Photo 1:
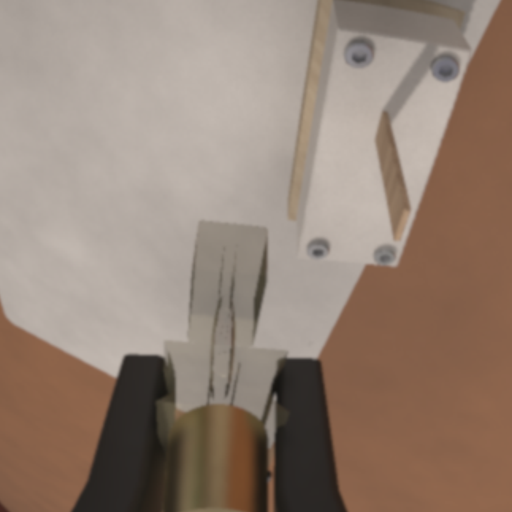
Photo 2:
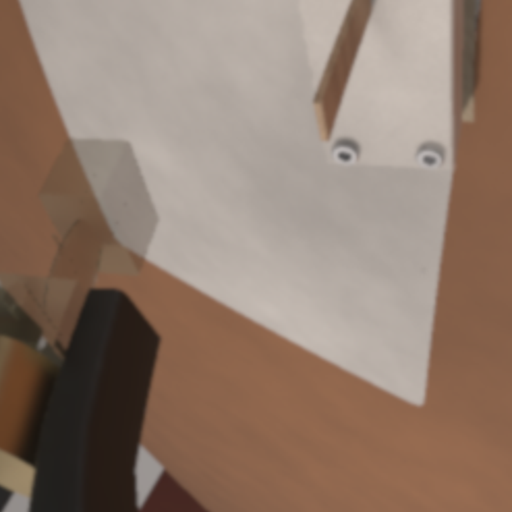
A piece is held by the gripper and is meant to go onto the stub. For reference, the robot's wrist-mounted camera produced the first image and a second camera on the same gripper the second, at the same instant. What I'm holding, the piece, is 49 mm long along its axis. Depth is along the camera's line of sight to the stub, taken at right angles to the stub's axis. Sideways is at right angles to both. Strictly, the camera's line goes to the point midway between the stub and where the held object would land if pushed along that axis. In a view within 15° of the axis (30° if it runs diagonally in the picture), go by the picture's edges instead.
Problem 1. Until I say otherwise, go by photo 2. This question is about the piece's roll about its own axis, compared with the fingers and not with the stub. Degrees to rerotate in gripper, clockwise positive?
-9°
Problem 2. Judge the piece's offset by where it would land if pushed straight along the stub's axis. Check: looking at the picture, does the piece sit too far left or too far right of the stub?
Too far left
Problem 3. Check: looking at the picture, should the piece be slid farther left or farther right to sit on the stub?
Farther right
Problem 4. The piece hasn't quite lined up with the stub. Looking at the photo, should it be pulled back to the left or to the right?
It should be pulled back to the right.
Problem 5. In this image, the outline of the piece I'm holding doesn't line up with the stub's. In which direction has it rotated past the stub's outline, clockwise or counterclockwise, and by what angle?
Clockwise, 4°.
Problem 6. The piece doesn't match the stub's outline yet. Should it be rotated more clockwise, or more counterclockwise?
It should be rotated more counterclockwise.
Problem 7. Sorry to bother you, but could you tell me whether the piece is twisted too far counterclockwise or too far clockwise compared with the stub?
Clockwise
